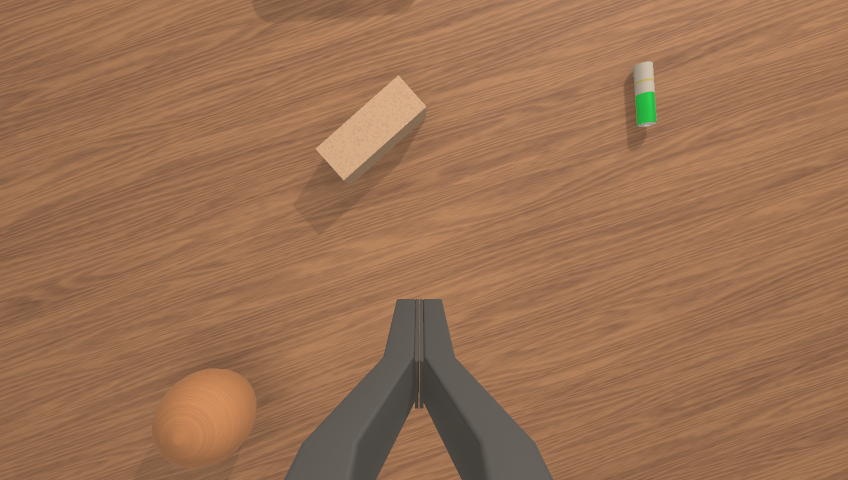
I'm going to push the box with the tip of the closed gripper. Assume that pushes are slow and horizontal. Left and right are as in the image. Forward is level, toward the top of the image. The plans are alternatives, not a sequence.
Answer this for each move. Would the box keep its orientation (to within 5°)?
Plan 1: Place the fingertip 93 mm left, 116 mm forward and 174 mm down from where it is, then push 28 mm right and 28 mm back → No.
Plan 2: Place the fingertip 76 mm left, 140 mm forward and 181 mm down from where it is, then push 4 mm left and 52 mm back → No.
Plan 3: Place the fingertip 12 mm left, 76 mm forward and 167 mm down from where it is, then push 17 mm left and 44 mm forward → No.
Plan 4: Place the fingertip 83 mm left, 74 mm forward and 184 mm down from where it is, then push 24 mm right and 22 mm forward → Yes.
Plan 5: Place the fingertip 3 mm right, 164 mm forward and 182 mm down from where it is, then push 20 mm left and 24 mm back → Yes.
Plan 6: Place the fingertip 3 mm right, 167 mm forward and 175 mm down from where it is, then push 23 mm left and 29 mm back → Yes.
